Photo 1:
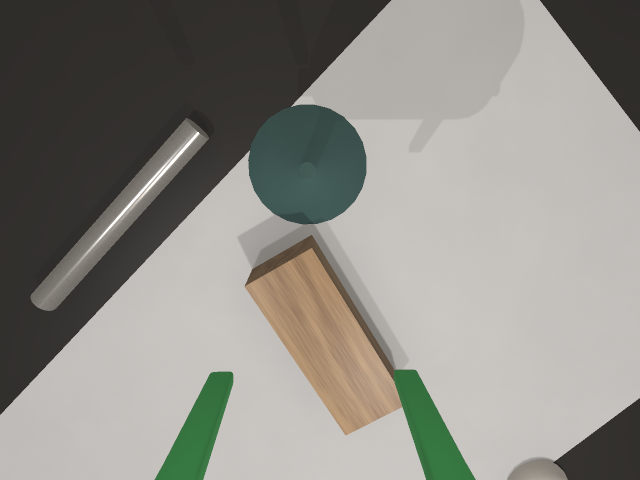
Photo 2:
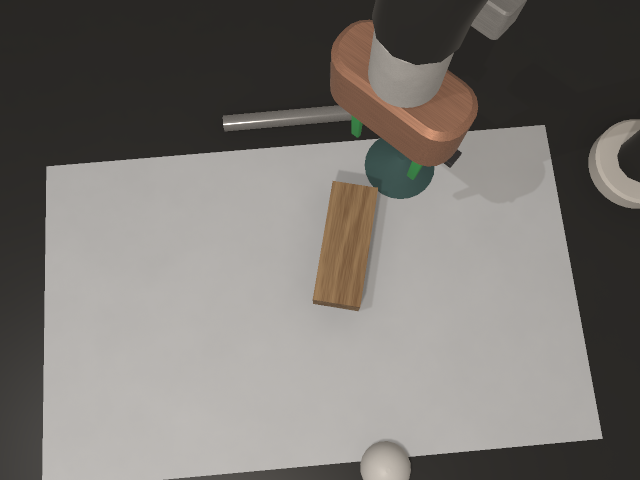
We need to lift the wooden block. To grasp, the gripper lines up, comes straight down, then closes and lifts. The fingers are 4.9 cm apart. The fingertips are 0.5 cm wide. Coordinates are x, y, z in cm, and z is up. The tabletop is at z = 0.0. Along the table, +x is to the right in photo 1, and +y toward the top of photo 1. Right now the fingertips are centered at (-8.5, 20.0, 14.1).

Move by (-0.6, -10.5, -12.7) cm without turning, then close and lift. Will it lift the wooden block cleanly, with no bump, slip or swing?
No

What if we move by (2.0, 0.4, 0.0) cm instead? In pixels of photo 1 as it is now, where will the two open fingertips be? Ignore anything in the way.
(297, 365) and (458, 363)

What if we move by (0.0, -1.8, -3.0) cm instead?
(250, 375) and (376, 373)

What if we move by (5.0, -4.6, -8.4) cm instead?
(362, 362) and (453, 361)

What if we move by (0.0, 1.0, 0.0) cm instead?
(231, 348) and (395, 346)

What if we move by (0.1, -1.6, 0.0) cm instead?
(237, 421) and (393, 418)
